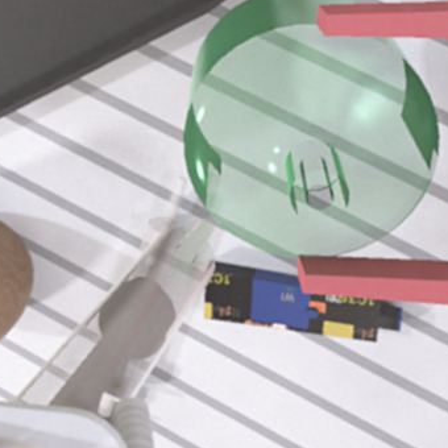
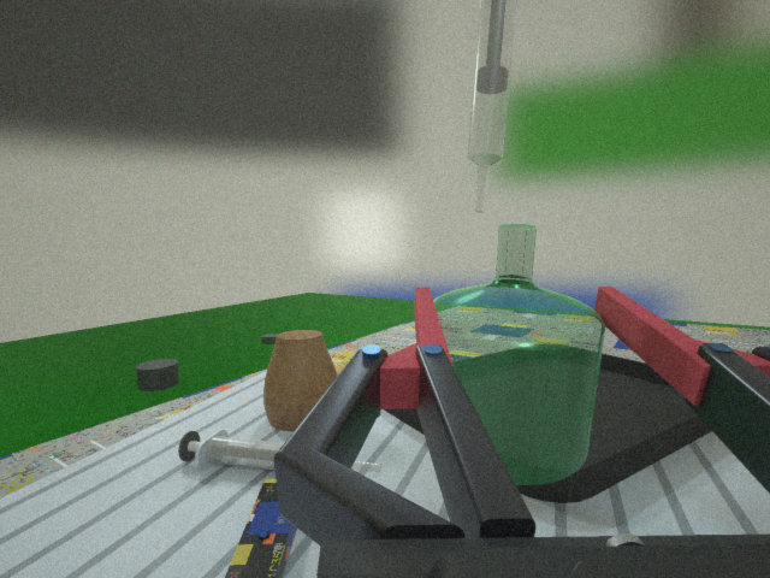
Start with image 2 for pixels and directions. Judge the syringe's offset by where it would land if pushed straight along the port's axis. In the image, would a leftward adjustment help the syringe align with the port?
No
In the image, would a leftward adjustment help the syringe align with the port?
No
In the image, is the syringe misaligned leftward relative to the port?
Yes
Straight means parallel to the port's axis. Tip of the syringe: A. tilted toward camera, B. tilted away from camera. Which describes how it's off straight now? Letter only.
A
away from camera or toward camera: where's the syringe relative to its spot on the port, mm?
away from camera, 21.1 mm
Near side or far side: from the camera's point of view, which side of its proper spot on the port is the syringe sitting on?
Far side
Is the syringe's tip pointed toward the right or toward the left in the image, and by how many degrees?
Toward the left, 2°
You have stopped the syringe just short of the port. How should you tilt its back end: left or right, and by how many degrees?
Left, 2°
